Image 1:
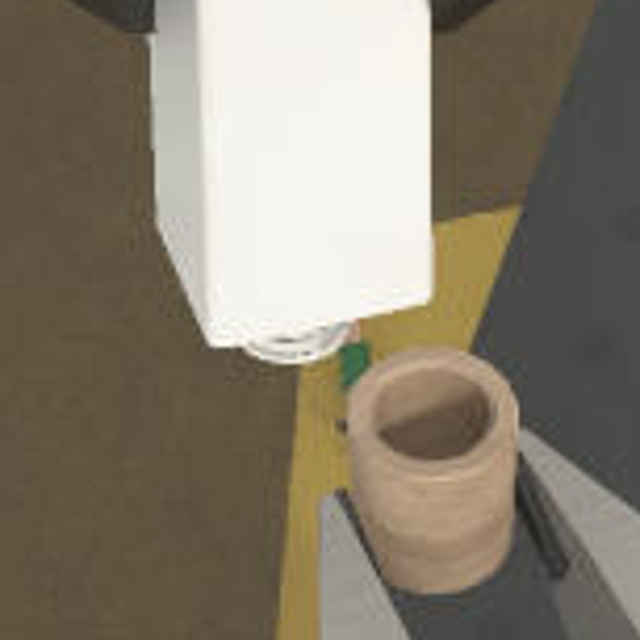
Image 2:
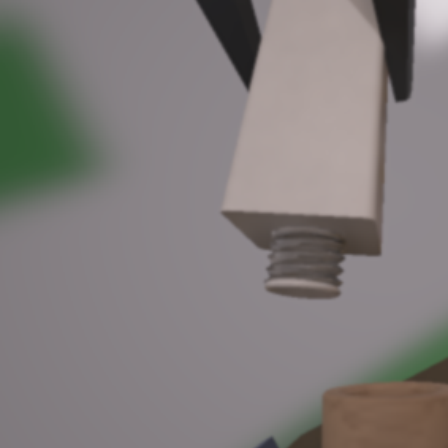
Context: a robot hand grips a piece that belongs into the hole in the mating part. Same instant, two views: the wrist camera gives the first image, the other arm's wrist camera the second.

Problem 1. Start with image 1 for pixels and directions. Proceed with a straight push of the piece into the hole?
No. Swing the piece's back end 3° to the left and 7° toward the viewer, pivoting on its tip. Shift the piece 18.5 mm to the right and 0.6 mm toward the viewer. Then push it straight in.
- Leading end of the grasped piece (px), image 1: [291, 327]
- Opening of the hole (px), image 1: [431, 409]
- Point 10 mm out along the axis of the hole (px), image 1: [431, 361]
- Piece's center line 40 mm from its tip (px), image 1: [285, 68]
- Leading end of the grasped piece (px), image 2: [302, 293]
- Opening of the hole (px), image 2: [390, 389]
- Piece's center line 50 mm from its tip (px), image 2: [329, 81]
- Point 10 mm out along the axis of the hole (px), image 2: [389, 331]
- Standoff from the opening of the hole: 17.7 mm
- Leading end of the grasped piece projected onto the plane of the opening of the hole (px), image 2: [300, 387]
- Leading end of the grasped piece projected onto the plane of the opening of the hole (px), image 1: [300, 412]
